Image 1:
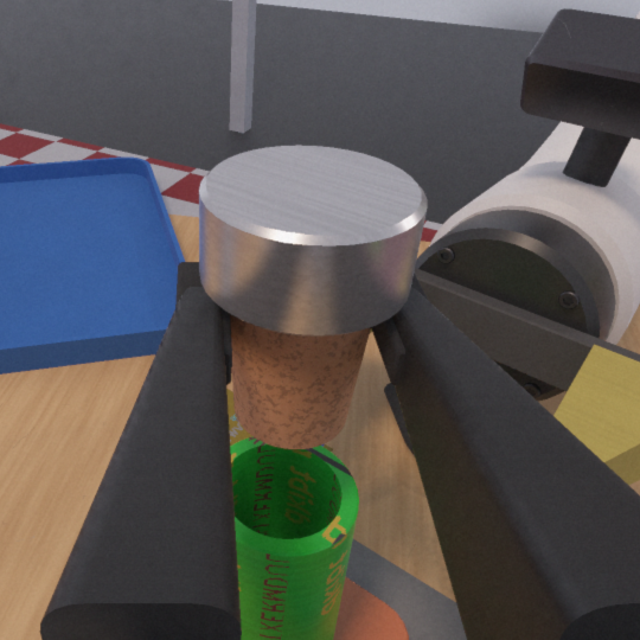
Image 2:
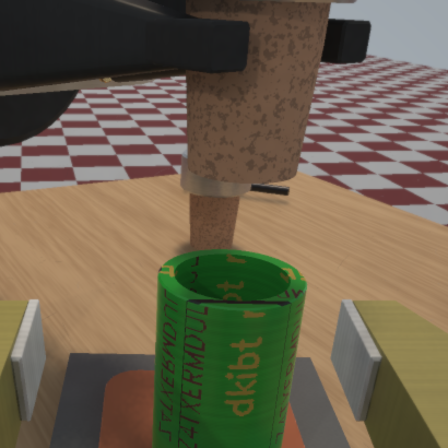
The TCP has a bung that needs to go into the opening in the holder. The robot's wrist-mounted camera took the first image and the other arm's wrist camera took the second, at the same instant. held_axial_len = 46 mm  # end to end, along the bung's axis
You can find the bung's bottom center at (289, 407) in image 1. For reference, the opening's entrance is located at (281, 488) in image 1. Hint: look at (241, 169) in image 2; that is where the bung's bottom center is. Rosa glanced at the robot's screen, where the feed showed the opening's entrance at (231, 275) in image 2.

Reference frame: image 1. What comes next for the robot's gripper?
It's lined up and straight, so guide it straight in.
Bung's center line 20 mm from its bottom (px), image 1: (298, 322)
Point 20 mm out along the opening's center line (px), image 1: (288, 418)
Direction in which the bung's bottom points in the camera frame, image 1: [0.00, 0.84, 0.54]
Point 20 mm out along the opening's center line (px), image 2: (240, 183)
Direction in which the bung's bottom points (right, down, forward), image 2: [-0.03, 0.88, 0.48]
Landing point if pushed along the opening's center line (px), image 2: (231, 275)
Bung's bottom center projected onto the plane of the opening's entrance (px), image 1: (282, 488)
